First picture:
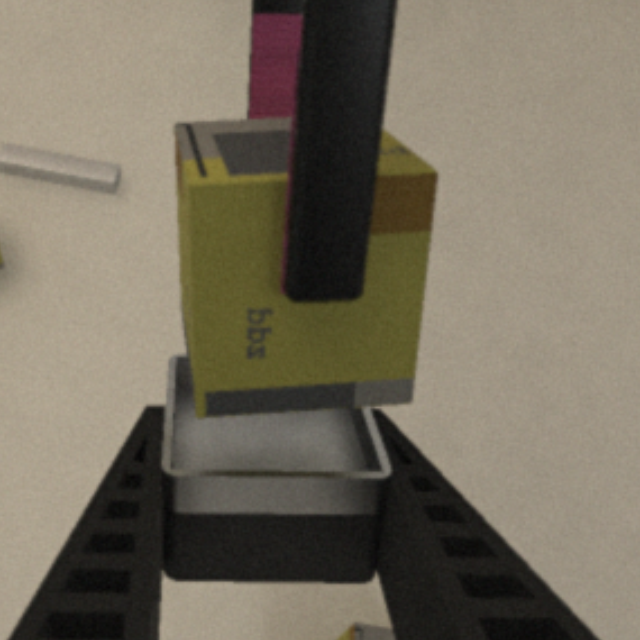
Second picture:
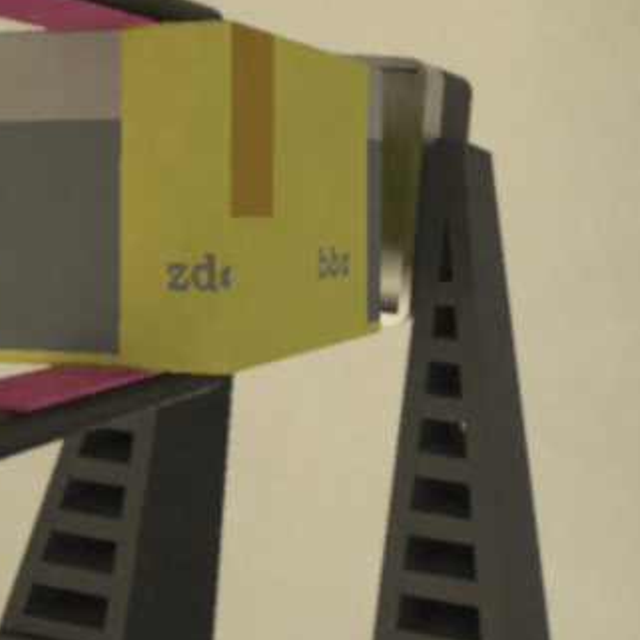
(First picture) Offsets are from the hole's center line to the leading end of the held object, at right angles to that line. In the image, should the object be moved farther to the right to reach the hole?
No
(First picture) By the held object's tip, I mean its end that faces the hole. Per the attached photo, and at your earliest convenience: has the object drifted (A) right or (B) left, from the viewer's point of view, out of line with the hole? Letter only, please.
A
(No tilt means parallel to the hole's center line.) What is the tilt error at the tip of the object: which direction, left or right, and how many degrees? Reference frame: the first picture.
Right, 2°
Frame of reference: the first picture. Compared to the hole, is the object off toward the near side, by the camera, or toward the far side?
Toward the near side, 2 mm.
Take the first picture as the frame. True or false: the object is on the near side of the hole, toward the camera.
True
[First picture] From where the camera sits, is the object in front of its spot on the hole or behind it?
in front
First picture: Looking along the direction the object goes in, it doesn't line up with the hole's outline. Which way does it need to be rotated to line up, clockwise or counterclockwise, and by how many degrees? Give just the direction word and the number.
clockwise 5
